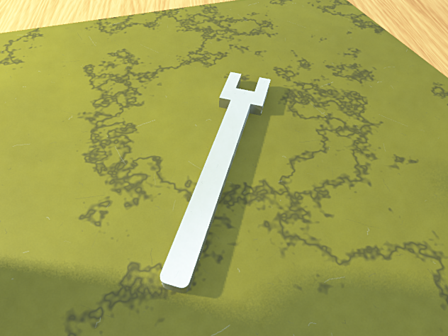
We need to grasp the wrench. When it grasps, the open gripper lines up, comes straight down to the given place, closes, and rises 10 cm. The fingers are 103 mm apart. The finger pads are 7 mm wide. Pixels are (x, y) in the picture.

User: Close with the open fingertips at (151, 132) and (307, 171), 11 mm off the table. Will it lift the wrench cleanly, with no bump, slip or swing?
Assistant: No
